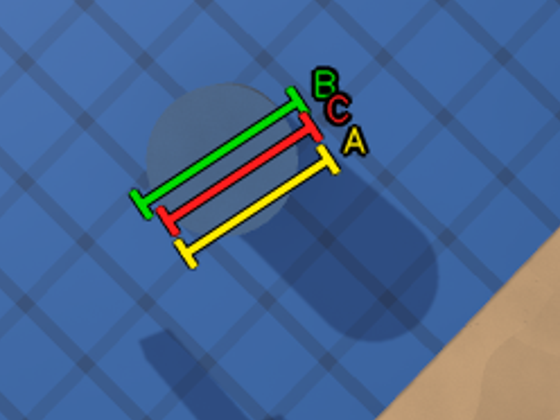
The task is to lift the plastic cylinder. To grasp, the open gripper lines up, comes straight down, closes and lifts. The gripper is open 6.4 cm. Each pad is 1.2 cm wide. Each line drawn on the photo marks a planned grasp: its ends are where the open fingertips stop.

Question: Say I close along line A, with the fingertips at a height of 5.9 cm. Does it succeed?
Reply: No
